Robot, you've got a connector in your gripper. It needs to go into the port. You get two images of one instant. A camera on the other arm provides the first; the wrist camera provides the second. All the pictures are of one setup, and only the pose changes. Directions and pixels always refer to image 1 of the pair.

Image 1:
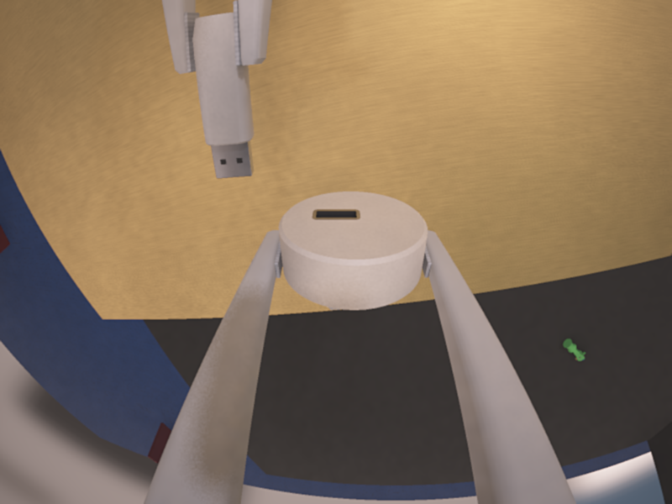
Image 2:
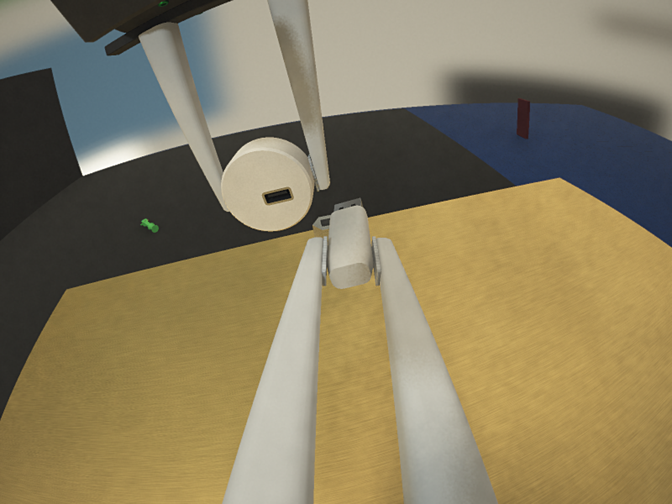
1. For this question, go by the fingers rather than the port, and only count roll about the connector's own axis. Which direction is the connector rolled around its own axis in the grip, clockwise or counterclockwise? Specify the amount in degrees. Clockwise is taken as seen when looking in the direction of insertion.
Counterclockwise, 18°
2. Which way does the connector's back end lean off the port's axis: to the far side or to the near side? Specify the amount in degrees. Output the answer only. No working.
Near side, 4°
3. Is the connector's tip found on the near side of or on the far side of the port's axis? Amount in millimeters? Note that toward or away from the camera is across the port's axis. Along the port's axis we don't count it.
Far side, 12.2 mm
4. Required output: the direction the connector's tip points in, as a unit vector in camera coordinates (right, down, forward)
[0.00, 0.81, 0.58]

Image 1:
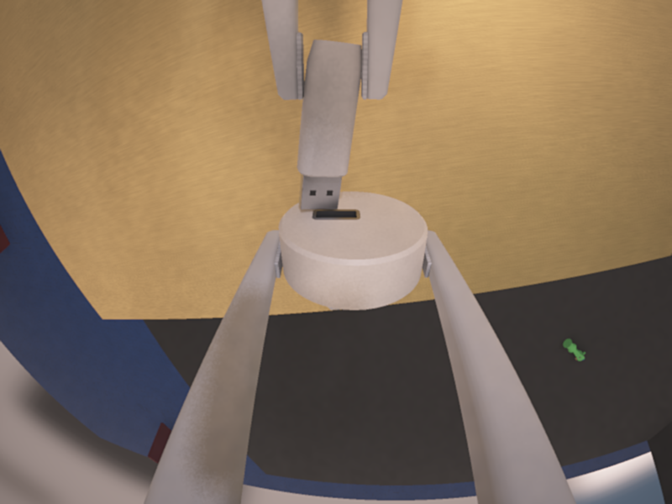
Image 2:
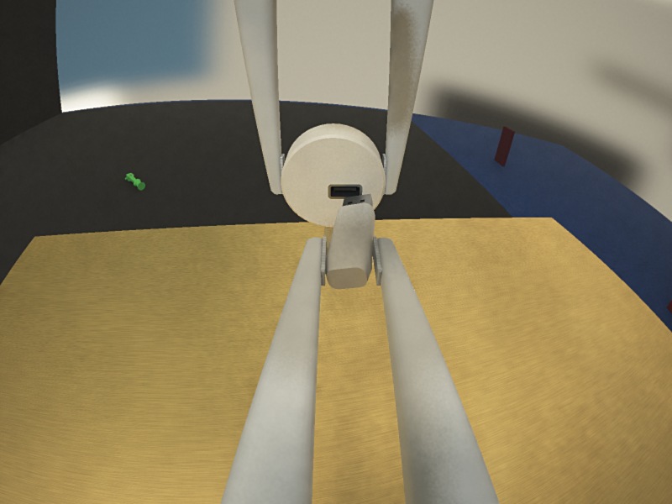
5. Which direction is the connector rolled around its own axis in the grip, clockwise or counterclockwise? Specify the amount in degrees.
Counterclockwise, 14°
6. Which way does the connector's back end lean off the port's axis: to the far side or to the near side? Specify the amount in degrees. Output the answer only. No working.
Near side, 1°
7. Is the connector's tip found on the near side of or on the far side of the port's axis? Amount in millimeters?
Far side, 3.6 mm
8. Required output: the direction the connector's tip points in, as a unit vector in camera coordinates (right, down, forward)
[-0.12, 0.84, 0.53]

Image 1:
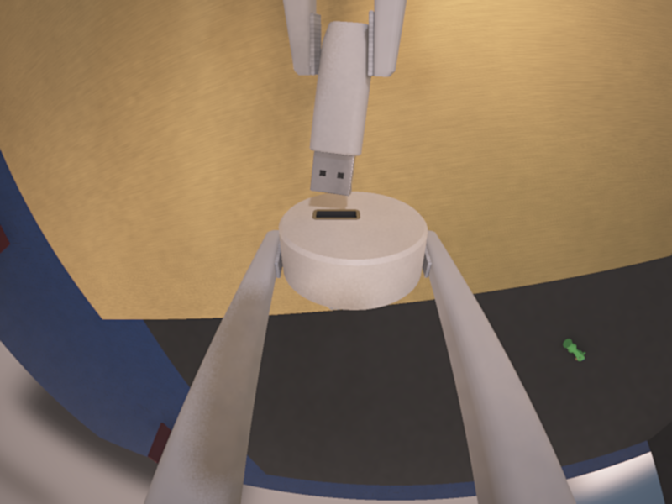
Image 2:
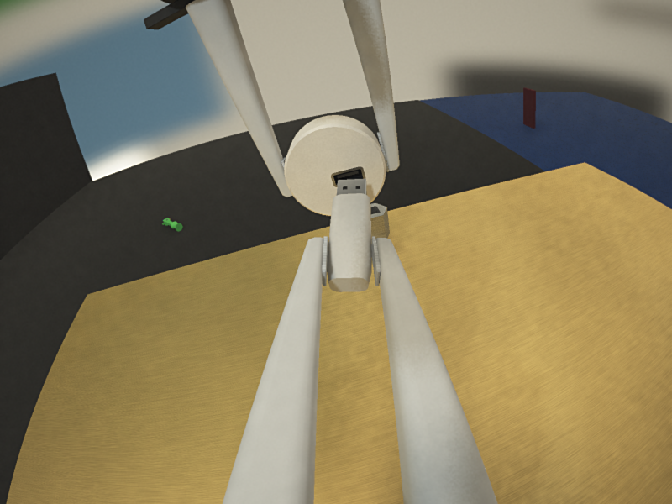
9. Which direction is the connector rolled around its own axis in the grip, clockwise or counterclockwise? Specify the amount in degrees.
Counterclockwise, 7°
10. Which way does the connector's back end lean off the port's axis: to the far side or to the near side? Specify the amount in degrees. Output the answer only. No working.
Far side, 13°
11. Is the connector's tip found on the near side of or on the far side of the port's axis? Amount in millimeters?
Near side, 0.4 mm
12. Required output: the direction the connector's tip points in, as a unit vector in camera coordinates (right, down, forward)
[-0.12, 0.94, 0.32]

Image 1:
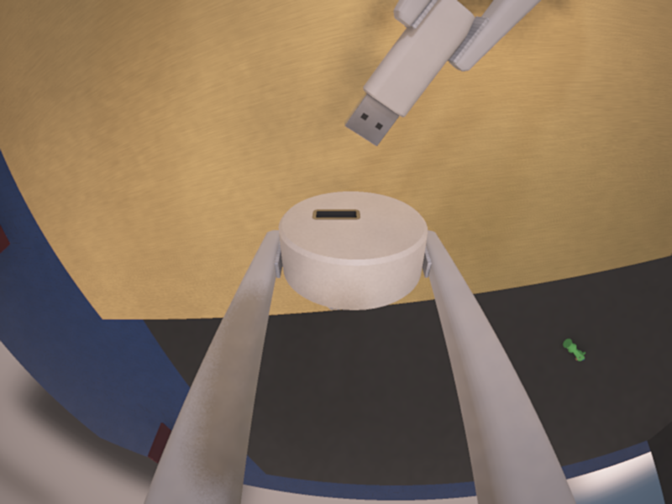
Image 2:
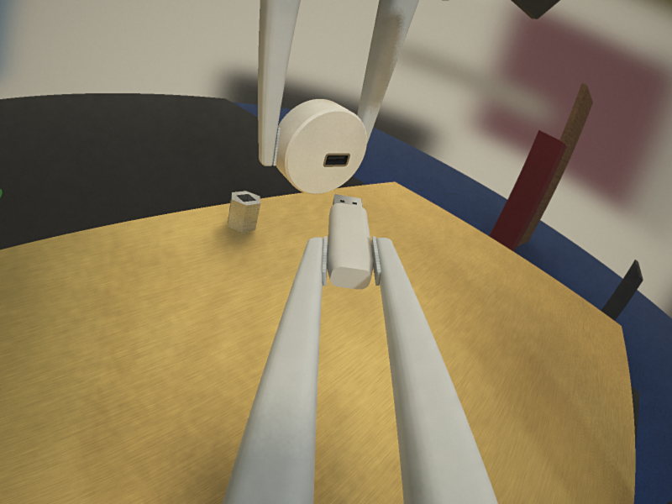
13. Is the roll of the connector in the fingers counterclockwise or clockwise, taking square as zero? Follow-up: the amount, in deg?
Clockwise, 11°
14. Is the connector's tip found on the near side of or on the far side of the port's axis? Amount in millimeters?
Far side, 8.4 mm
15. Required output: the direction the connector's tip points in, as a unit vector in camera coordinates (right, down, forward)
[-0.55, 0.71, 0.44]

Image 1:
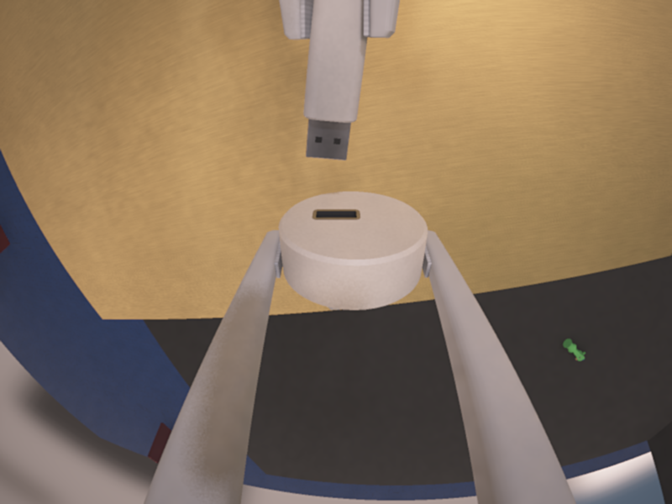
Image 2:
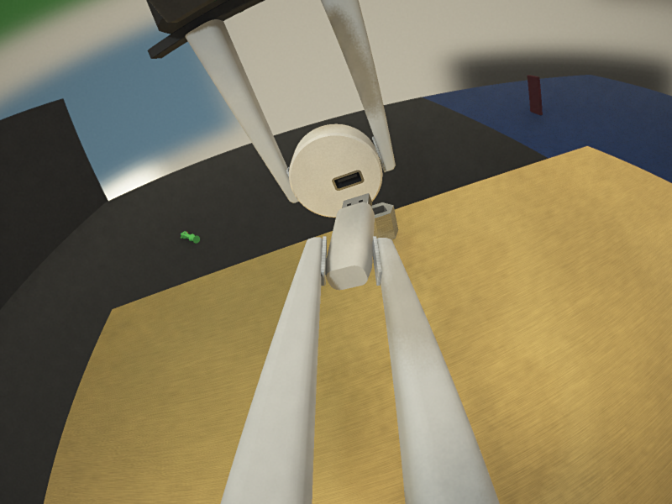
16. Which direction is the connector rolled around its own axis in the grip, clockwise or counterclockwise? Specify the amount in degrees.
Counterclockwise, 23°
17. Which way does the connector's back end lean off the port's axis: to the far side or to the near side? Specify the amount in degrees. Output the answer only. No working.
Near side, 3°
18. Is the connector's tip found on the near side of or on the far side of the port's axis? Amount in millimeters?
Far side, 2.8 mm
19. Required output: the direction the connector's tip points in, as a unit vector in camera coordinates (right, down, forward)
[-0.11, 0.82, 0.56]

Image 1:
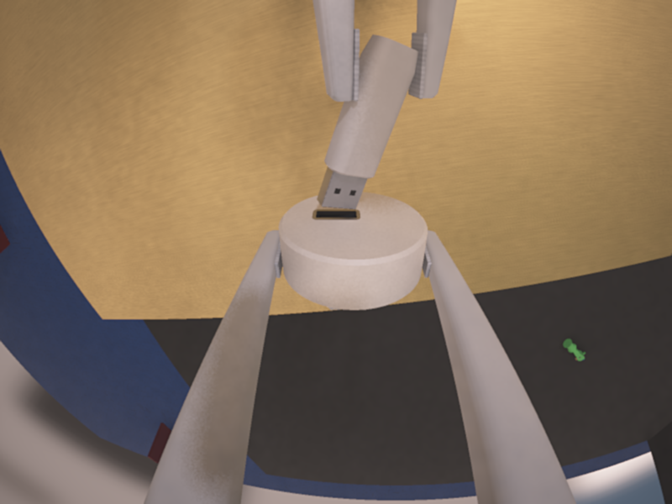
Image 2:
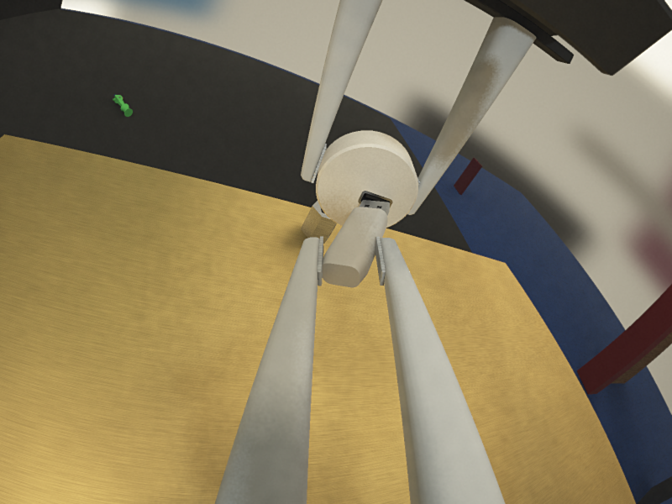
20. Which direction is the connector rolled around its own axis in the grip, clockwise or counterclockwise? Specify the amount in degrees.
Counterclockwise, 4°
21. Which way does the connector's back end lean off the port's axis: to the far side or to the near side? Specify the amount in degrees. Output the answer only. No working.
Near side, 1°
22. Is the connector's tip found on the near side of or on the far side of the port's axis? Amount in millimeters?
Near side, 0.3 mm
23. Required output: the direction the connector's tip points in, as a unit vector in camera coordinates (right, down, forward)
[-0.31, 0.81, 0.50]
